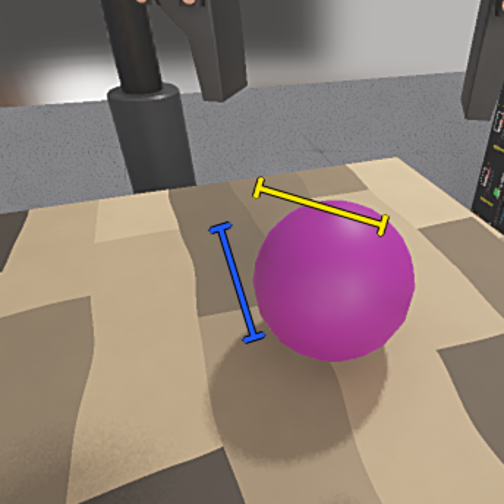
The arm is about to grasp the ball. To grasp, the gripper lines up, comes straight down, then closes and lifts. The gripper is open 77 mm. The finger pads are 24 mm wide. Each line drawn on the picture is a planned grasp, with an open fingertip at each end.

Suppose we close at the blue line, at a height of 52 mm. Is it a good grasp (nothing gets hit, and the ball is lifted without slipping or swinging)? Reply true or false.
false
